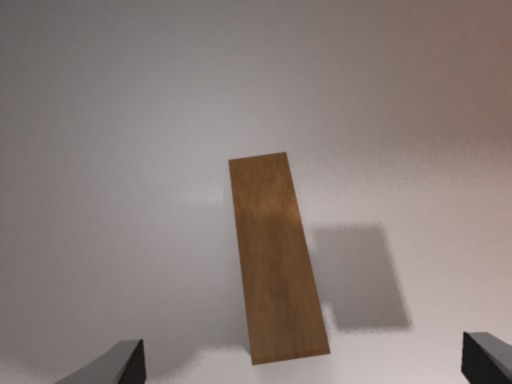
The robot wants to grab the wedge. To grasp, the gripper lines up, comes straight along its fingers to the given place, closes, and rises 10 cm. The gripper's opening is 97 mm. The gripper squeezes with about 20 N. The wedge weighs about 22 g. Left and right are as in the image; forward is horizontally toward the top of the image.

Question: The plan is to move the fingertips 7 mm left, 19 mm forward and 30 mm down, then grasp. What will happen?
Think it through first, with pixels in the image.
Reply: Open fingertips: (151, 303) and (404, 296)
Their height above the table: 10 mm
Way in: clear.
The fingers overlap it by 26 mm from their tips.
Width at the pads: 27 mm
Once gripped, the pads press on it head-on.
Weight: about 22 g
Center of mass: (276, 274)
The pads can hold that.
Answer: It's held firmly, and lifts cleanly.

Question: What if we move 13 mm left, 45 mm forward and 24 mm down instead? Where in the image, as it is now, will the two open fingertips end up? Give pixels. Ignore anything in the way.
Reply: (136, 235) and (384, 228)

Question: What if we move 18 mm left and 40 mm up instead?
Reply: (20, 364) and (455, 354)

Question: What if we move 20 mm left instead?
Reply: (80, 358) and (394, 351)

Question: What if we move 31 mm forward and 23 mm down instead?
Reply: (166, 270) and (423, 263)
